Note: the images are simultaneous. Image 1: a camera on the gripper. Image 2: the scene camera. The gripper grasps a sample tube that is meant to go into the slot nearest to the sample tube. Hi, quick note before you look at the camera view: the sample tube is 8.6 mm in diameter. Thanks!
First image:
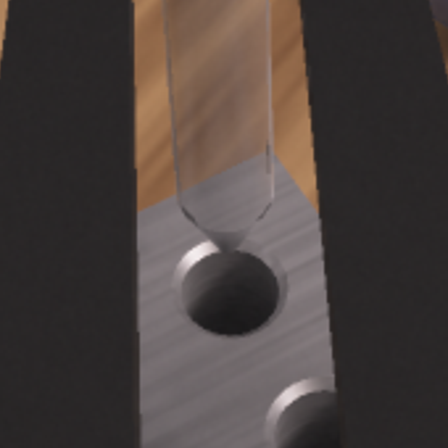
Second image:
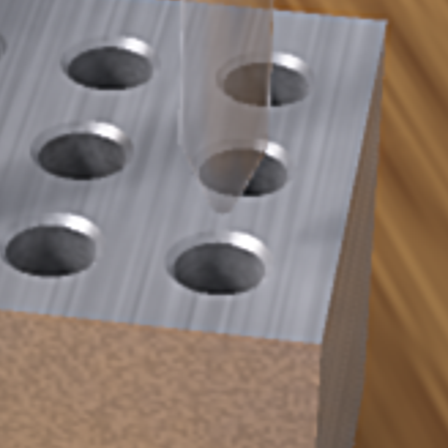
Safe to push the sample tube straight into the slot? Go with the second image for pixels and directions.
Yes. It's lined up and straight, so push it straight in.

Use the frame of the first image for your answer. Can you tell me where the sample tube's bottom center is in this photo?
[227, 242]

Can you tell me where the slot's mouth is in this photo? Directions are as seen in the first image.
[229, 286]

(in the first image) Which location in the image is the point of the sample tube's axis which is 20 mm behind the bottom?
[220, 102]

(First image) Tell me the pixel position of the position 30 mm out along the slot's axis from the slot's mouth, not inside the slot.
[219, 78]

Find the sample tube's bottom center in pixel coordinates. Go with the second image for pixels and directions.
[222, 207]

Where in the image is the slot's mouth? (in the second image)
[219, 262]

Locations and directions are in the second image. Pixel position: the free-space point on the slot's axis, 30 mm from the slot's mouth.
[226, 3]

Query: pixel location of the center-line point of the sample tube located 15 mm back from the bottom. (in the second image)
[225, 78]

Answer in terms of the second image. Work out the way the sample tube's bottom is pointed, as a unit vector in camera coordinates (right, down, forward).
[-0.04, 0.80, 0.59]

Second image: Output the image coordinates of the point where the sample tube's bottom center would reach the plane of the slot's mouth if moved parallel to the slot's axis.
[220, 263]

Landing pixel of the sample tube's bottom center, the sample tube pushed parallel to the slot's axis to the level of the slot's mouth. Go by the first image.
[229, 285]
